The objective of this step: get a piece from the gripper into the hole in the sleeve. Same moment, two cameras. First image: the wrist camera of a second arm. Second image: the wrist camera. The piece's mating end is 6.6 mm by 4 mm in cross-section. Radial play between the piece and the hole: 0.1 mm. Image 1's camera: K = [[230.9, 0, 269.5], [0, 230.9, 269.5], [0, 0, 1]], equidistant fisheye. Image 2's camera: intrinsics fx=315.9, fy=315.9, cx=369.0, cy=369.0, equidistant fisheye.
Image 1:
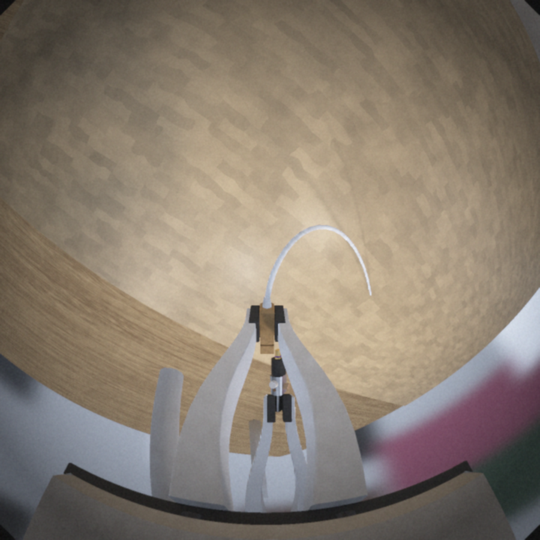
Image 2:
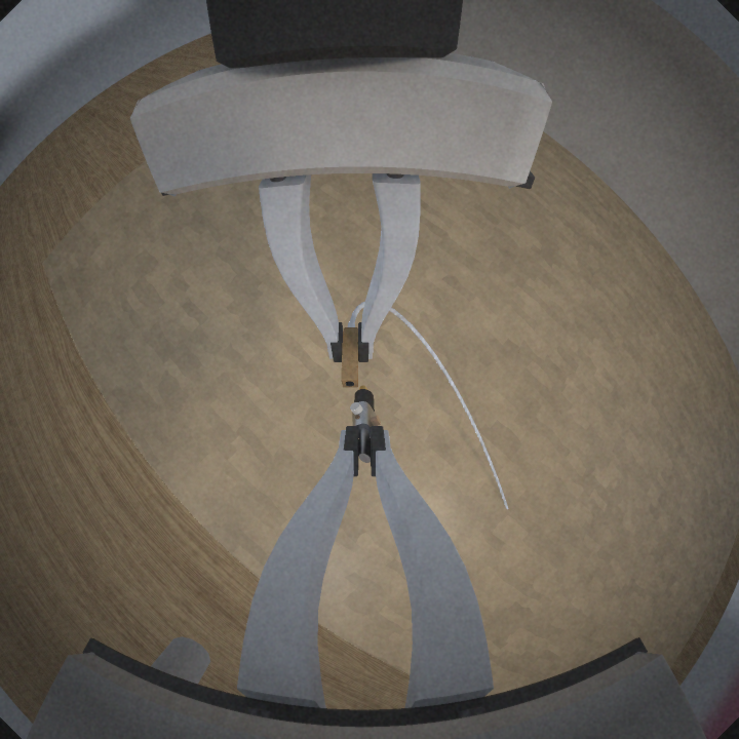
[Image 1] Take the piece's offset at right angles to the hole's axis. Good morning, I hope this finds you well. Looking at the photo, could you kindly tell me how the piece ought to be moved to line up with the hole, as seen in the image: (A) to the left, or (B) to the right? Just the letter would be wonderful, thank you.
A
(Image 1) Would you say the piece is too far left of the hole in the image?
No
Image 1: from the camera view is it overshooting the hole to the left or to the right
to the right
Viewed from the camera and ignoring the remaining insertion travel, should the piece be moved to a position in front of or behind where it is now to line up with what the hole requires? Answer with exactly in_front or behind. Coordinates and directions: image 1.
in_front
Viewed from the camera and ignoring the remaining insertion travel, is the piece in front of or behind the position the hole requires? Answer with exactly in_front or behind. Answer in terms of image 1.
behind
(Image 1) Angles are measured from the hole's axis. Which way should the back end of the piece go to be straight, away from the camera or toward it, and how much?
Away from the camera, 28.8 degrees.
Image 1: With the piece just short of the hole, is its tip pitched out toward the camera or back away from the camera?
Back away from the camera
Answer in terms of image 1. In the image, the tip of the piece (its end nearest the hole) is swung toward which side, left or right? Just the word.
left
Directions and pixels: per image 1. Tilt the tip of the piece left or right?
Right
